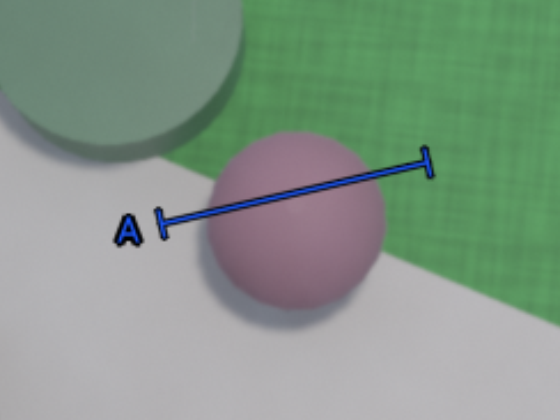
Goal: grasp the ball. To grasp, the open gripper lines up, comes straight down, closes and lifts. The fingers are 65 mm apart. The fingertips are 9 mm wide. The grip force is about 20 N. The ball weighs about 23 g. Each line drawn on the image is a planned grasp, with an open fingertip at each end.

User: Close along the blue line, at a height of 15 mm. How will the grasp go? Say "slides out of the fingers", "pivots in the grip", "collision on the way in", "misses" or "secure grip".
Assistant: secure grip
